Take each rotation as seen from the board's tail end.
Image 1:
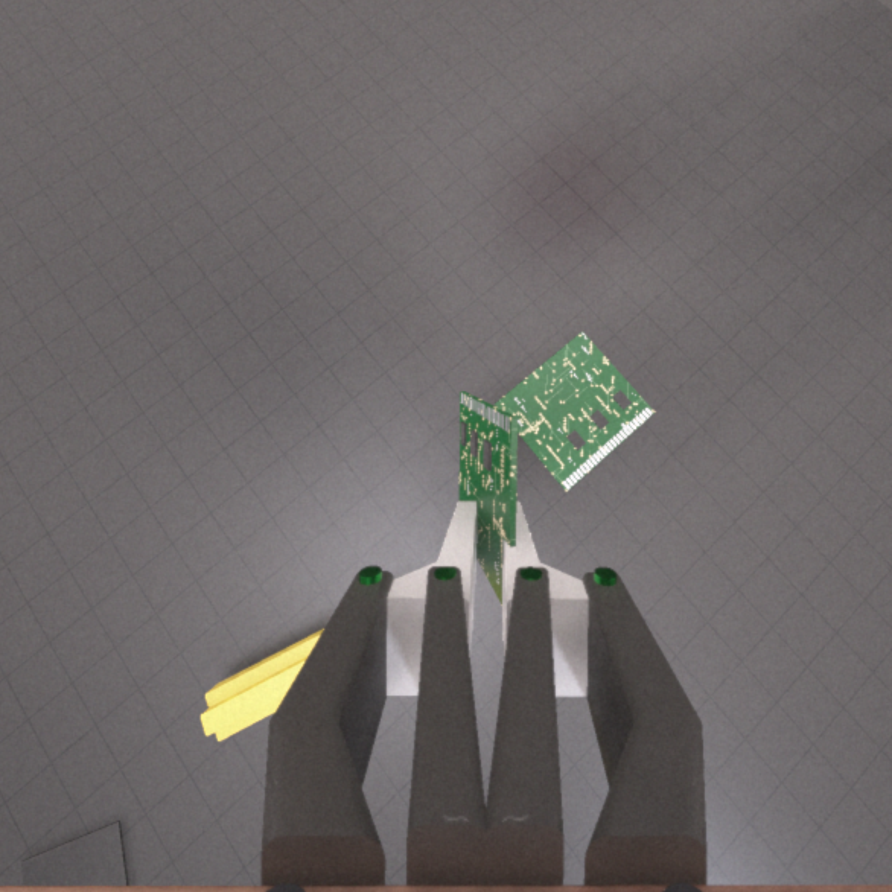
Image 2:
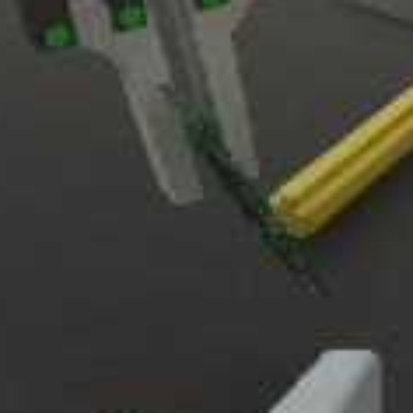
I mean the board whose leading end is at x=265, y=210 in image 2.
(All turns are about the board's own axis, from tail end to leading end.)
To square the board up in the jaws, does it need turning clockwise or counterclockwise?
Counterclockwise
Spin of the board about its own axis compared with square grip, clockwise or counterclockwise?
Clockwise
